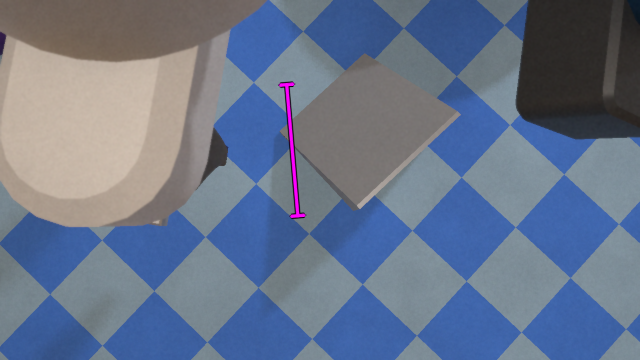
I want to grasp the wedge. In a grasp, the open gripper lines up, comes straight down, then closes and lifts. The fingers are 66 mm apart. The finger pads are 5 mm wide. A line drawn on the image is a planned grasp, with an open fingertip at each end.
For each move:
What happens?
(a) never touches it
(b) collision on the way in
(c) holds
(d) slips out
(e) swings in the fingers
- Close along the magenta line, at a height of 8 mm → d
